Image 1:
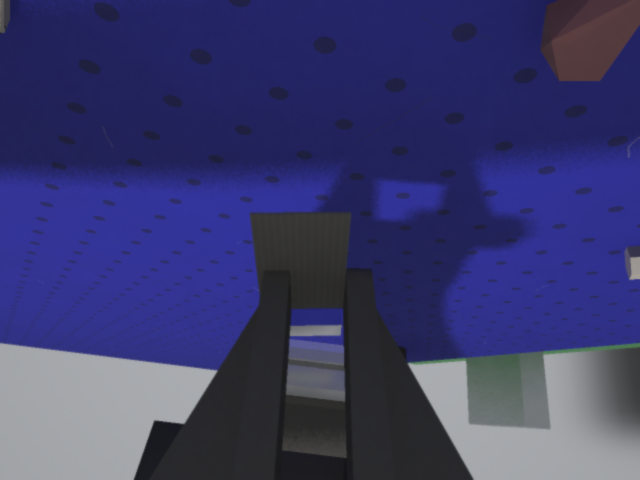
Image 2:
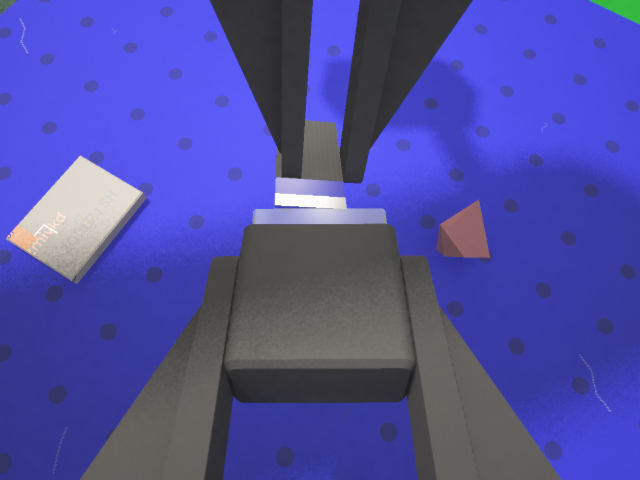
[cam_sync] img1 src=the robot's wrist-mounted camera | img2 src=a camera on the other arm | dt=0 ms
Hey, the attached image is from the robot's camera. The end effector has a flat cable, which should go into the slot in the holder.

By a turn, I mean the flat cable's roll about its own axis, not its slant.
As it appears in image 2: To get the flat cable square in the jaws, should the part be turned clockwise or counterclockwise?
Counterclockwise
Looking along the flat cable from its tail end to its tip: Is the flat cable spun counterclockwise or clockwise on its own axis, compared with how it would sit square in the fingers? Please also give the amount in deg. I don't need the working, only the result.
Counterclockwise, 2.5°
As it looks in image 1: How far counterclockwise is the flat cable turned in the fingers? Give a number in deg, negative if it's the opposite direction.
2.5
